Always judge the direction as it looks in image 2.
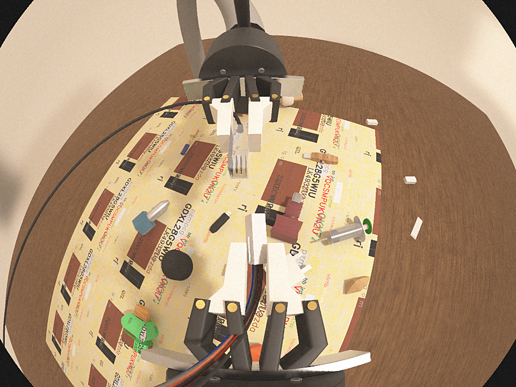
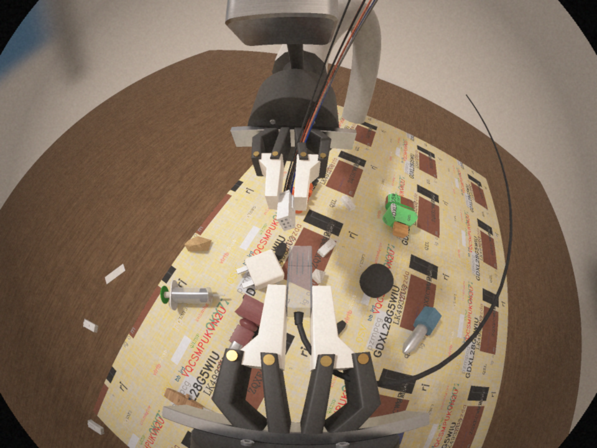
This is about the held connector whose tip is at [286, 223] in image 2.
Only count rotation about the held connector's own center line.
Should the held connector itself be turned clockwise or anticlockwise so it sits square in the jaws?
Clockwise
